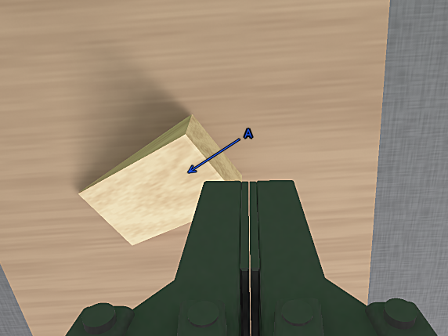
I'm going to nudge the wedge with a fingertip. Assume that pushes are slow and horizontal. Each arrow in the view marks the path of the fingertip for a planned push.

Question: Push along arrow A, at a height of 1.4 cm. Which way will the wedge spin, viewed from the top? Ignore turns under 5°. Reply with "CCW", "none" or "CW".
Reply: none
